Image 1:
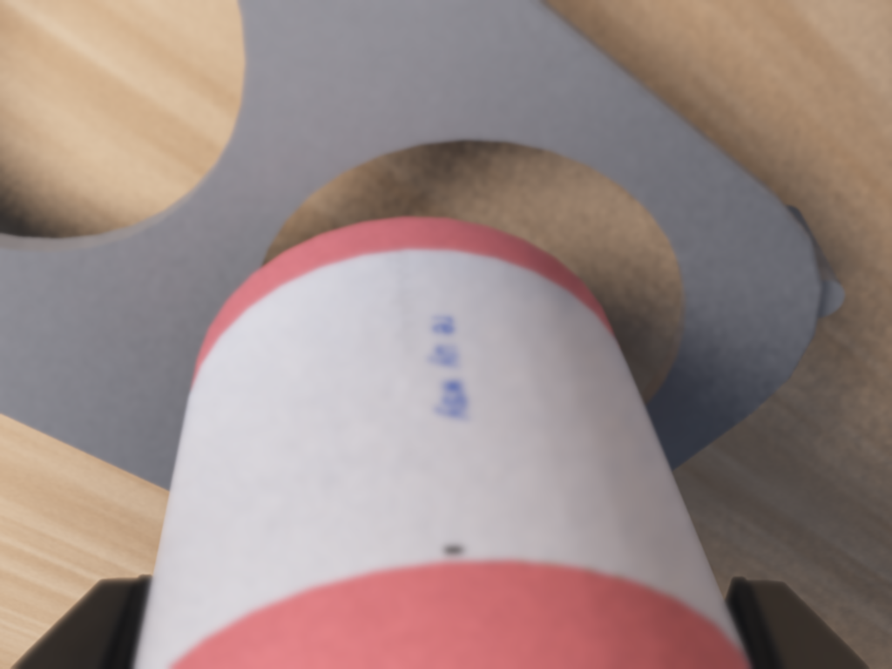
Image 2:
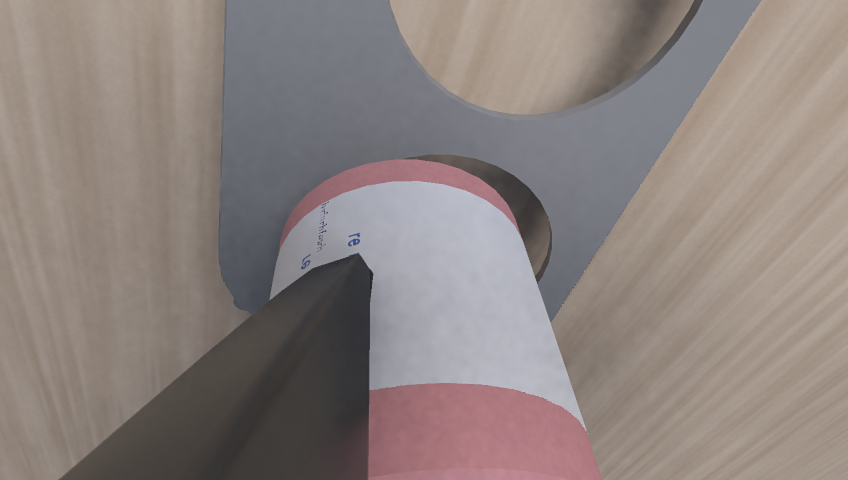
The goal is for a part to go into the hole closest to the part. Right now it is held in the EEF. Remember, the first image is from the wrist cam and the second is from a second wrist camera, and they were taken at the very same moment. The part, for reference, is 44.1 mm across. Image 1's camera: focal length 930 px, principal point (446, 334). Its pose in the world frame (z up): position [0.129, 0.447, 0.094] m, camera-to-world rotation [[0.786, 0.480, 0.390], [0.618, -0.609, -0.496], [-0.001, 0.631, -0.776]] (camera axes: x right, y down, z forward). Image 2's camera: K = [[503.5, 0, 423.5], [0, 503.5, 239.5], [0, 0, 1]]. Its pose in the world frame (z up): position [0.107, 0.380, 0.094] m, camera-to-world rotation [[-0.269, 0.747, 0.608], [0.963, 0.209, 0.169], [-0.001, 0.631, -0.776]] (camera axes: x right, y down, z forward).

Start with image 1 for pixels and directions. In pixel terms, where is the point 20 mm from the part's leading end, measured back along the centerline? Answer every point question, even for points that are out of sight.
(424, 534)
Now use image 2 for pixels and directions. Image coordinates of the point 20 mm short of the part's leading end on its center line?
(407, 337)
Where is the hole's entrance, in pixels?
(437, 254)
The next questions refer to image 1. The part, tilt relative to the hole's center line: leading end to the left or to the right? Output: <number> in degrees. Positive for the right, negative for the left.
-5
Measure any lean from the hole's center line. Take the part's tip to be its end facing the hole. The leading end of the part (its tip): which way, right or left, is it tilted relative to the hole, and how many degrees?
Left, 5°
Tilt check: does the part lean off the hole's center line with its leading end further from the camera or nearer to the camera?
Further
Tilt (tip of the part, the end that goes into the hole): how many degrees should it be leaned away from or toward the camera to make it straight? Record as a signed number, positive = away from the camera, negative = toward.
-3°
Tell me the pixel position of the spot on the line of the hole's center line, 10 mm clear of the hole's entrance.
(470, 398)
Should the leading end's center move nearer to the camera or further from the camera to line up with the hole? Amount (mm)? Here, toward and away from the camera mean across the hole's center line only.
5.1 mm nearer
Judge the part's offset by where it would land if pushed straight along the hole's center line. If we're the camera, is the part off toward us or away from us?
away from us
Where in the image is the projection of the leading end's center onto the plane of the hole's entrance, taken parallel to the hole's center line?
(411, 369)
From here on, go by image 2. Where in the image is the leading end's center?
(401, 251)
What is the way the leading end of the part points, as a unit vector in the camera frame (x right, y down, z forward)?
[-0.09, -0.68, 0.73]
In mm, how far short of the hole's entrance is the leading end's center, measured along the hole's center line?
3.5 mm
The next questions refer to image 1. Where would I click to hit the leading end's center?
(409, 391)
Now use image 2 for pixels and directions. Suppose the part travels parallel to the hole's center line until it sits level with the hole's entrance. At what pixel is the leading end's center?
(401, 239)
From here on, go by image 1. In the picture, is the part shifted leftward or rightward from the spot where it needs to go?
It's shifted leftward.
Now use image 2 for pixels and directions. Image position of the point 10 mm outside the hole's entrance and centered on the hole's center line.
(438, 289)
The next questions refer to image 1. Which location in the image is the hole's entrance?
(468, 333)
